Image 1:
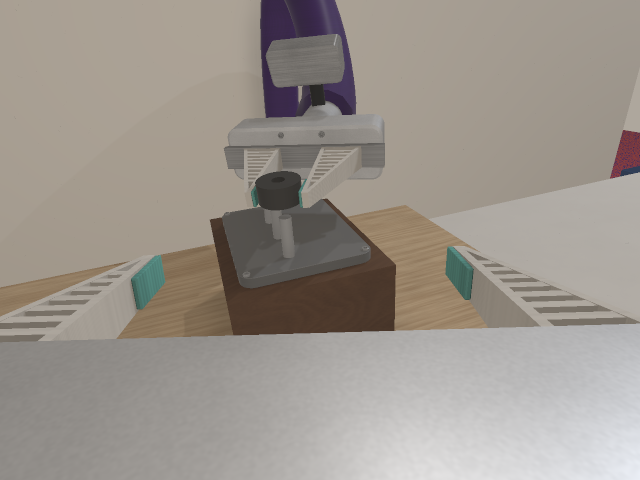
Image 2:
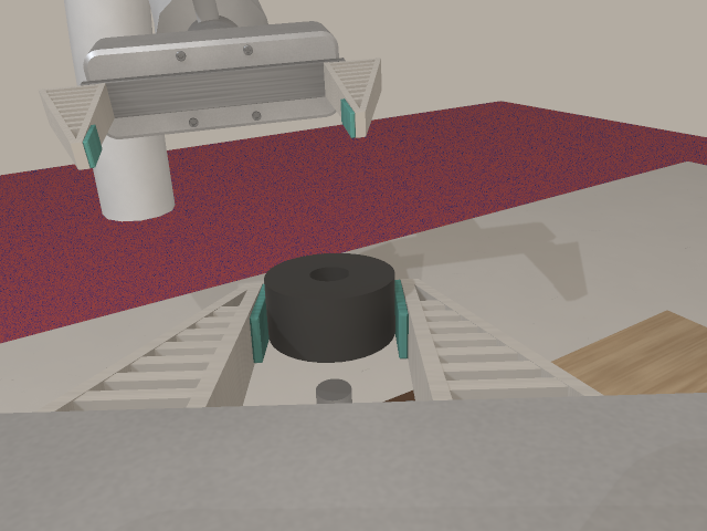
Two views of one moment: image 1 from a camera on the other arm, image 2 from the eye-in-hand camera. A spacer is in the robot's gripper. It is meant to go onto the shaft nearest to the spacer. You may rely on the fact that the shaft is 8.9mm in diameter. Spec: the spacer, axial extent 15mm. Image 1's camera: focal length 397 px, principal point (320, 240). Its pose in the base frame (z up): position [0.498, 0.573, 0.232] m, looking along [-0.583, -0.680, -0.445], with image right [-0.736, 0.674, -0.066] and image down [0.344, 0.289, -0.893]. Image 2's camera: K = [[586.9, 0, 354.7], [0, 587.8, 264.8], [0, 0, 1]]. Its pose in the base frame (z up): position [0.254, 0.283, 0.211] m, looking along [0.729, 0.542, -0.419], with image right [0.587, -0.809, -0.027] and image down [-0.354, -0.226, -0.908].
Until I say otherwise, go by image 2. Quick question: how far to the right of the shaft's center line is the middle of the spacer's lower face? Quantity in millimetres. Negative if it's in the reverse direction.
0
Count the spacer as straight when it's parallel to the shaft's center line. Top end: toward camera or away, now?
away
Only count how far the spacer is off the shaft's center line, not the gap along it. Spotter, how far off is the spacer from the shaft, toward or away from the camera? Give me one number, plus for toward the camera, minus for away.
-4 mm
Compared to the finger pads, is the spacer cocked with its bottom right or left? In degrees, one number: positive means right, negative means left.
0
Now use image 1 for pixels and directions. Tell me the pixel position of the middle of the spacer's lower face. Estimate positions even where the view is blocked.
(281, 200)
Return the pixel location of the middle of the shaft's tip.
(284, 216)
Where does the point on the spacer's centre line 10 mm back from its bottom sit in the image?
(279, 186)
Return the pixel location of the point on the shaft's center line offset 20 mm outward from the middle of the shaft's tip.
(281, 190)
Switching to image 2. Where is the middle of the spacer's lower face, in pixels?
(332, 332)
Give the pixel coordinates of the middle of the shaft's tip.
(333, 389)
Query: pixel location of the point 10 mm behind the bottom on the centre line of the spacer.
(330, 294)
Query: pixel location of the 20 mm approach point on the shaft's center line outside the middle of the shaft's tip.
(330, 319)
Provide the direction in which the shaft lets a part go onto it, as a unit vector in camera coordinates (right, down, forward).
[0.03, 0.91, 0.42]
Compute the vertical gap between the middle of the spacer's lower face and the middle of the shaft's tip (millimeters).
14 mm
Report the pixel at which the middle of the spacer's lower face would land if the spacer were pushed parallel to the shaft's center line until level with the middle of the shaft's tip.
(334, 380)
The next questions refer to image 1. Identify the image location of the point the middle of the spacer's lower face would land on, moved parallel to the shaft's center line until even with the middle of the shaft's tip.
(283, 219)
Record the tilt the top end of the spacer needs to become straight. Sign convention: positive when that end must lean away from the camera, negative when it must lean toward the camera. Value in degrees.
5°
